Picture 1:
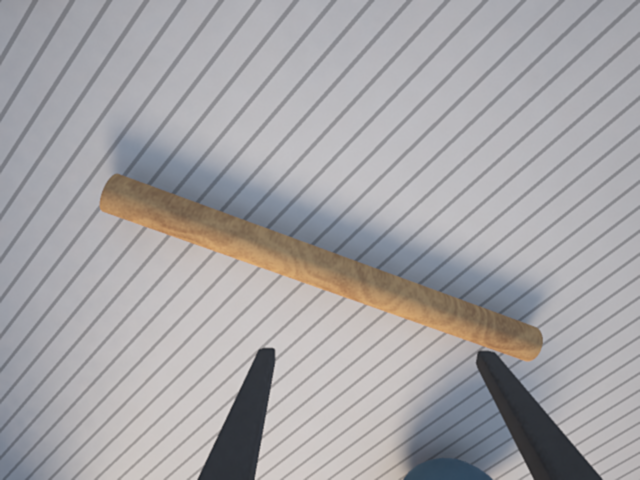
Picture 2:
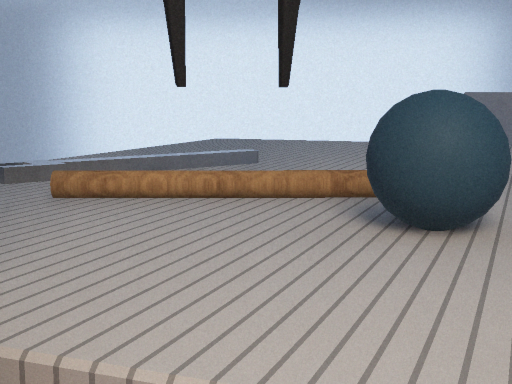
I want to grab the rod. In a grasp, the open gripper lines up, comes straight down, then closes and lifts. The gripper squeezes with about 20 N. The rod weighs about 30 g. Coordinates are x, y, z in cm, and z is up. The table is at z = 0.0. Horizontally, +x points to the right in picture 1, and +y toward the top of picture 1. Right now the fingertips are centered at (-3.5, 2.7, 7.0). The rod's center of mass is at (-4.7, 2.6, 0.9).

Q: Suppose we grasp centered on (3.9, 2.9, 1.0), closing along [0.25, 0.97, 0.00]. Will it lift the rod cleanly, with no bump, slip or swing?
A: No
